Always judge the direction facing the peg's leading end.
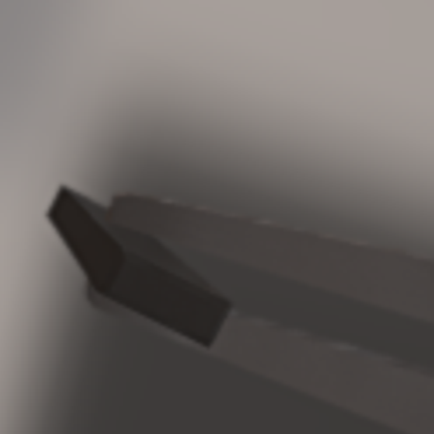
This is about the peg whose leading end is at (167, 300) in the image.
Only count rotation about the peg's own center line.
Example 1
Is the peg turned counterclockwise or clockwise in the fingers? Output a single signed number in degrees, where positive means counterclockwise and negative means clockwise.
-10
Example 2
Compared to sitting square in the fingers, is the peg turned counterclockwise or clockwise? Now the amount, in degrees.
Clockwise, 10°
